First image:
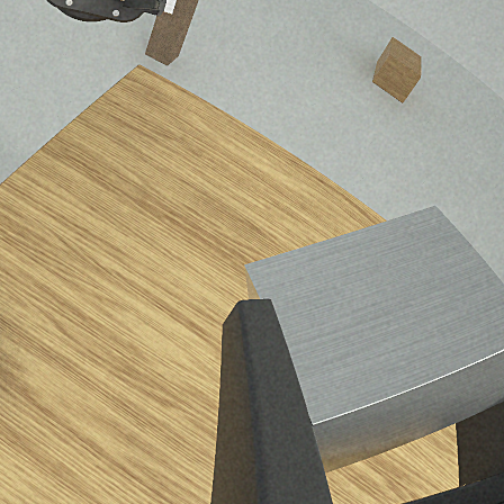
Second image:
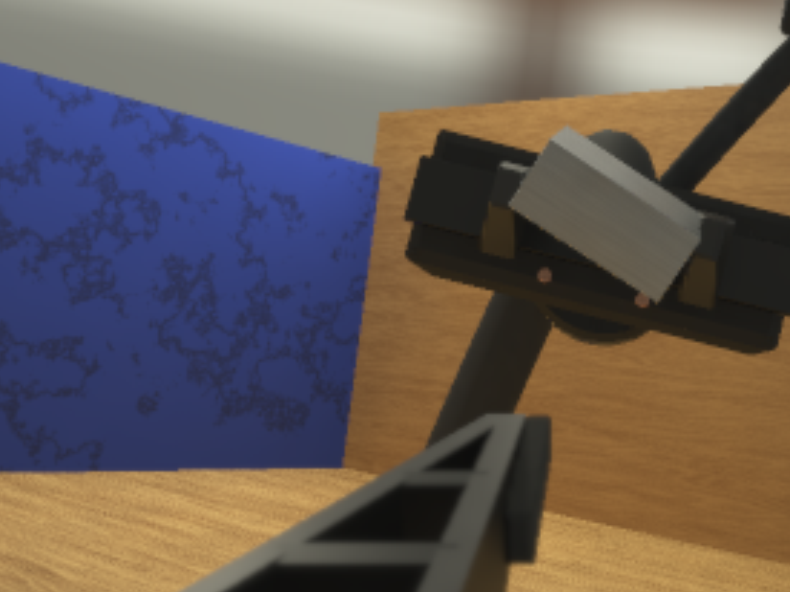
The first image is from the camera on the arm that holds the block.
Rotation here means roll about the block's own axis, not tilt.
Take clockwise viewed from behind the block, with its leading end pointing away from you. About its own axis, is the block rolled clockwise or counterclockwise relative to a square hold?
counterclockwise
